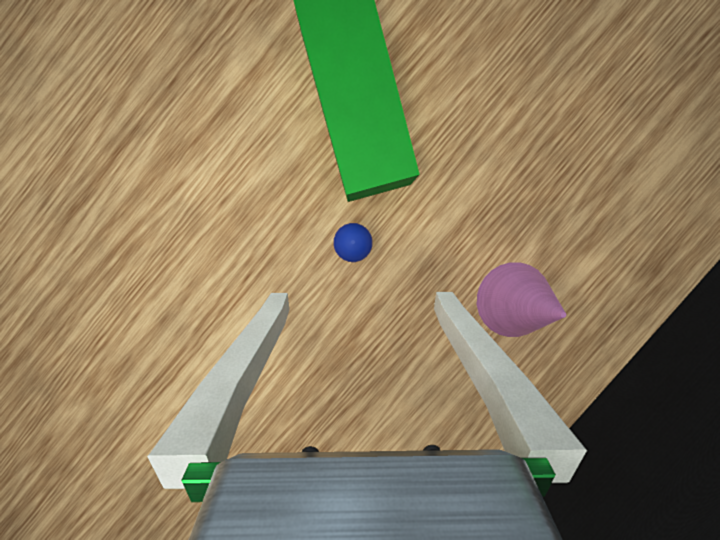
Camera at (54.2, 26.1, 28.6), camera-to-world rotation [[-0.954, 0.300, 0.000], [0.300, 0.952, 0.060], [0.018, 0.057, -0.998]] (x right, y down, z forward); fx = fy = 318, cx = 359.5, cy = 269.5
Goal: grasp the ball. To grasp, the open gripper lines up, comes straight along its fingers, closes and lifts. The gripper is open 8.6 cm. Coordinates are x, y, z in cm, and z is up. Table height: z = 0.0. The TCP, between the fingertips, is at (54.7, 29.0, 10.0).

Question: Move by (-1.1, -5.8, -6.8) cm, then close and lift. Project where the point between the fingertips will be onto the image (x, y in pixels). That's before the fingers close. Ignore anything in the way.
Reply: (351, 214)

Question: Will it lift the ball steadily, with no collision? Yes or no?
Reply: No
